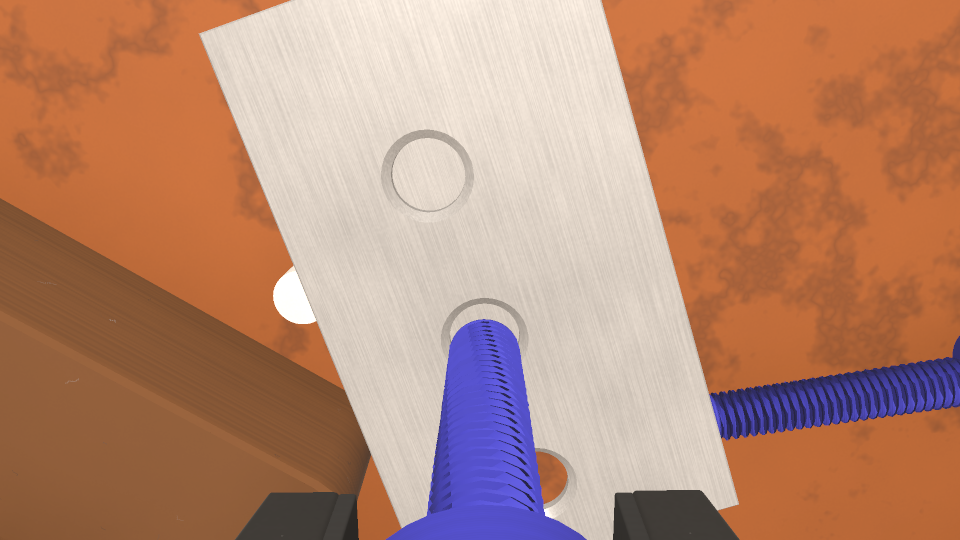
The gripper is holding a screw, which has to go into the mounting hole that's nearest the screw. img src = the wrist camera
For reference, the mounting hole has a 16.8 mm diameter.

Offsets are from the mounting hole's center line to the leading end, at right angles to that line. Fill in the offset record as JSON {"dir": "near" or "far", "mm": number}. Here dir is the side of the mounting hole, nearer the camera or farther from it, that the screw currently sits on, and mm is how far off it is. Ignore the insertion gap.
{"dir": "near", "mm": 1.6}
